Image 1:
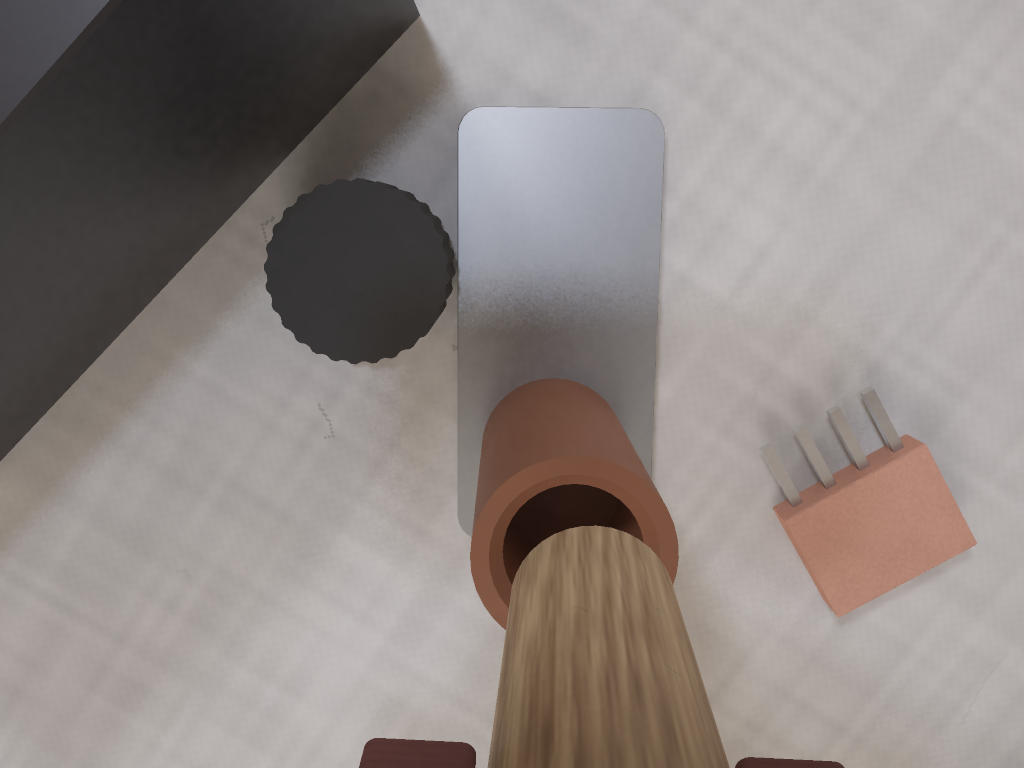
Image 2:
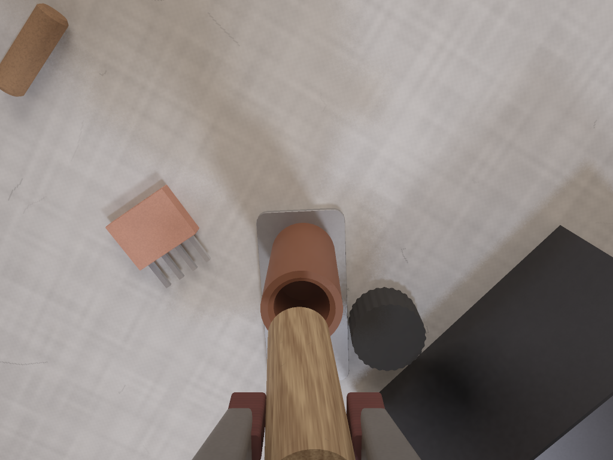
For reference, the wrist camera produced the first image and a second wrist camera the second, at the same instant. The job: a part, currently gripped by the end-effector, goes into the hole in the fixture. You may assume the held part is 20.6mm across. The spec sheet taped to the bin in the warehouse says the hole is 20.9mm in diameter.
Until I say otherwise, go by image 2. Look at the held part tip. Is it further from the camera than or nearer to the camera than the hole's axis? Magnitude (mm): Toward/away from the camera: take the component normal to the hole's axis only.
Further, 1 mm
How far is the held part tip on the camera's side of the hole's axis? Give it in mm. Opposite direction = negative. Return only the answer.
-1
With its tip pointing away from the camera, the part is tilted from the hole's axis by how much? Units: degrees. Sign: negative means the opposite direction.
0
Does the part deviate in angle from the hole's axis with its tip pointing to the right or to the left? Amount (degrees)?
Left, 3°
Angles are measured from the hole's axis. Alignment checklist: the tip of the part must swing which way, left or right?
right
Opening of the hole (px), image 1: (574, 557)
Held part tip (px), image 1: (592, 604)
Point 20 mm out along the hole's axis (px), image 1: (586, 617)
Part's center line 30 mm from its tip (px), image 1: (603, 740)
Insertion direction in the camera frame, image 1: [-0.01, -0.18, 0.98]
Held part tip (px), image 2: (298, 335)
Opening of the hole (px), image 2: (301, 309)
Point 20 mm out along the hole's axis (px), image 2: (300, 335)
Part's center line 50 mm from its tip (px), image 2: (307, 433)
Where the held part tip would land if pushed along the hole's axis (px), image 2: (299, 311)
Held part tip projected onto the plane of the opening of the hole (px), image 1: (580, 551)
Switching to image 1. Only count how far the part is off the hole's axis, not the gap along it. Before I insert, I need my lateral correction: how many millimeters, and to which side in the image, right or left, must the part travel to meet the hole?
1 mm, left
